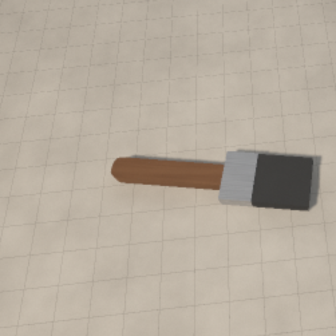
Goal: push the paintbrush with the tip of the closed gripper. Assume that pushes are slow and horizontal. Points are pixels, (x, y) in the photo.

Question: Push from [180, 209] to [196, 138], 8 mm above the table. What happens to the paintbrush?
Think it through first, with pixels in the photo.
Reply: In the photo, it goes mostly up.
The center of mass is at [227, 177].
The push's line passes left of the center of mass.
Pushing up, left of the center of mass, turns it clockwise.
Answer: It slides, and turns clockwise by about 35° (seen from above).
